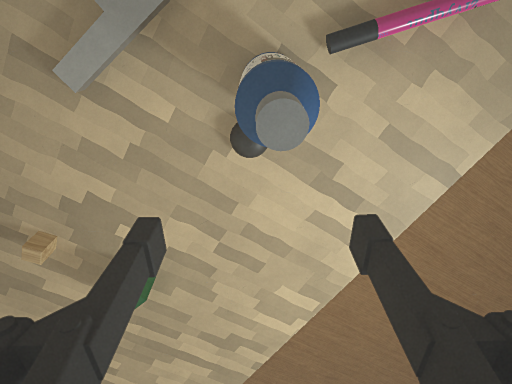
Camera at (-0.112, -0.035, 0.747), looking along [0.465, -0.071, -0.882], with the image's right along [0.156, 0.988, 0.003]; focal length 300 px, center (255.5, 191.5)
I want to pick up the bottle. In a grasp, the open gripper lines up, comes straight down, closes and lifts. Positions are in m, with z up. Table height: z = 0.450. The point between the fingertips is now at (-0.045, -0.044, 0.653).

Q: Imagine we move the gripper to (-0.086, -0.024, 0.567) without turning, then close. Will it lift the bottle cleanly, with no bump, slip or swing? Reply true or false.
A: false
